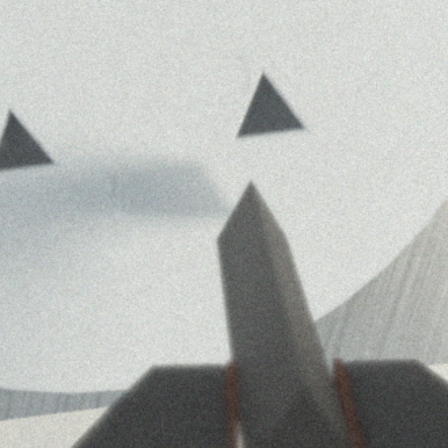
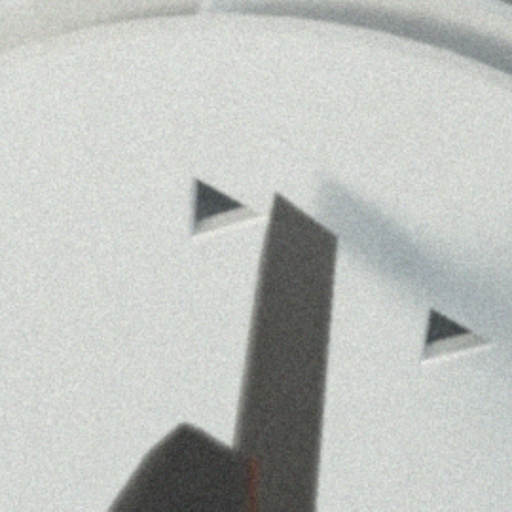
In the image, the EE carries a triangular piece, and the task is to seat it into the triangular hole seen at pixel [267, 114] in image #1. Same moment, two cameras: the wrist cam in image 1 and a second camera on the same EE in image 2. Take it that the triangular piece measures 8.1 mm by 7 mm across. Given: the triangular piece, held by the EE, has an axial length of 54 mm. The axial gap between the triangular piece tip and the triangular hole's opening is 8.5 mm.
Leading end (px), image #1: x=251, y=218
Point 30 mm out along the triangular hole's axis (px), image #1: x=279, y=152
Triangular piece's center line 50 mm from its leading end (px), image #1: x=297, y=418
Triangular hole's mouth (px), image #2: x=216, y=212
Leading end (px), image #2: x=291, y=227
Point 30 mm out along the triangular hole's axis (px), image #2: x=169, y=444
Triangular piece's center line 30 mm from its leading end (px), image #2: x=262, y=461
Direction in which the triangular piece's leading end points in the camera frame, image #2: [0.06, -0.50, 0.86]
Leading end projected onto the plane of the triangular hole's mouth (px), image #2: x=299, y=169
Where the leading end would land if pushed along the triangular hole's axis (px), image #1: x=249, y=204

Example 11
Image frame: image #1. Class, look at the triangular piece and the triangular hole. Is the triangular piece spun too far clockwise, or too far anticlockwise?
clockwise

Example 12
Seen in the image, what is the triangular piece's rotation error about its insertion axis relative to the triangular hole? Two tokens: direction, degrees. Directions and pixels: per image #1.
clockwise 7

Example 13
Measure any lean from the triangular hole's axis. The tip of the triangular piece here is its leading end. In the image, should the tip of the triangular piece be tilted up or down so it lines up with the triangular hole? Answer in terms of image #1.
down

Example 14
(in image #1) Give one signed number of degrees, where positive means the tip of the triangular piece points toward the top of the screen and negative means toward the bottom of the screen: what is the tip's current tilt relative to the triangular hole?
5

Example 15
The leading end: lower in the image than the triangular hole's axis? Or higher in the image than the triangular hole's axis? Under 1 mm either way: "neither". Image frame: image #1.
Lower

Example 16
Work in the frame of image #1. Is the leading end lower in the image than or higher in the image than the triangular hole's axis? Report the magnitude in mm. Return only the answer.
Lower, 10.8 mm

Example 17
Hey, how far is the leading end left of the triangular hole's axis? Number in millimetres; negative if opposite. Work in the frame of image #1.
2.0

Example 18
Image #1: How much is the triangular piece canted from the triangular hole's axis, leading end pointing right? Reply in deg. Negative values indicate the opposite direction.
-3

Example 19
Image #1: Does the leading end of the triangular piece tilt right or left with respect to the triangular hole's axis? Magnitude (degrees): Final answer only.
Left, 3 degrees
